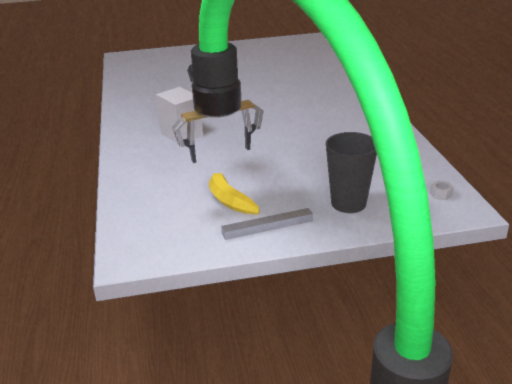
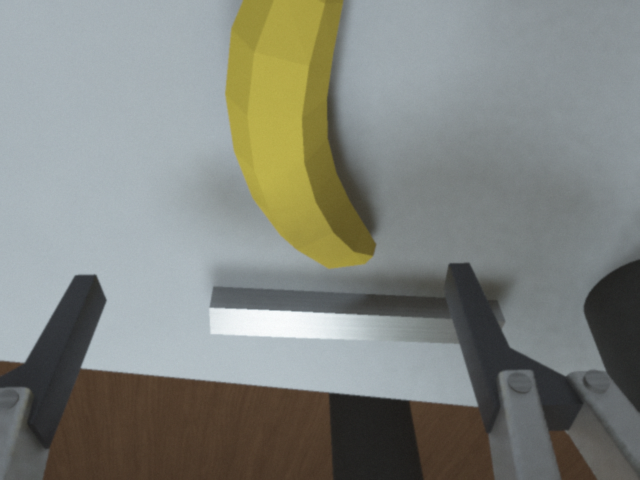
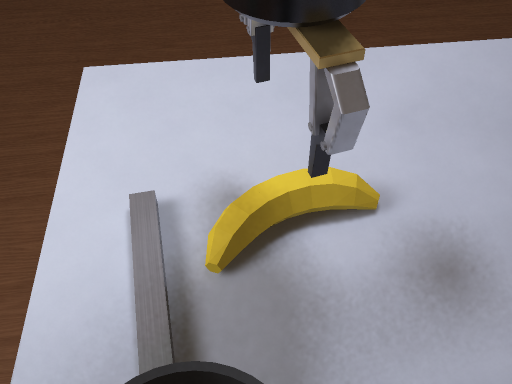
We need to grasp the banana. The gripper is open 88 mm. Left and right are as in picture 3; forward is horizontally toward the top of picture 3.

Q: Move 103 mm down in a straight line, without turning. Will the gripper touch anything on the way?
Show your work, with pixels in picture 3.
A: Path of the gripper's tip: [287, 121] to [282, 224]
Height above the table: 86 mm to -17 mm
After 87 mm, a finger hits the table at [299, 259].
Answer: Yes
